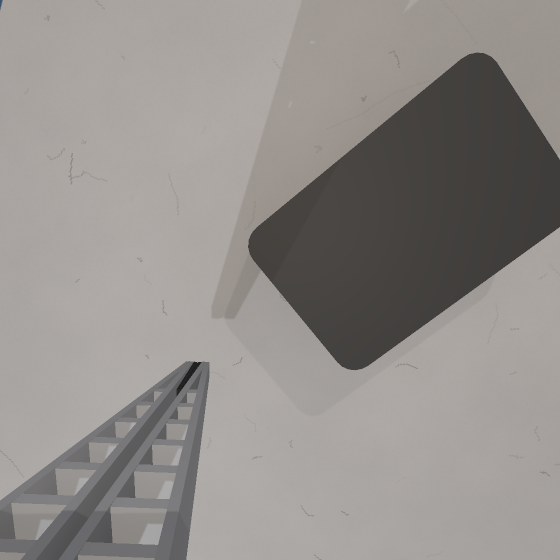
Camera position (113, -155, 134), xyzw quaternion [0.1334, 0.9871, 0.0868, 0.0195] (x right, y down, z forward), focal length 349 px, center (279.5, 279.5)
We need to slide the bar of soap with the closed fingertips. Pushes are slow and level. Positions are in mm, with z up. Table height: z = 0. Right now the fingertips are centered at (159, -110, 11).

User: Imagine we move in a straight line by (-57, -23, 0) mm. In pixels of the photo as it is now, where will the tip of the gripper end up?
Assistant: (331, 270)

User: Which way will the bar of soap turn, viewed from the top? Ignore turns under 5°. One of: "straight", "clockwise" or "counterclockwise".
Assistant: straight

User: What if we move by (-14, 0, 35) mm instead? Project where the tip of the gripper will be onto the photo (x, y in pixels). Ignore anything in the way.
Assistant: (215, 410)

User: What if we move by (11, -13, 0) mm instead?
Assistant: (159, 343)
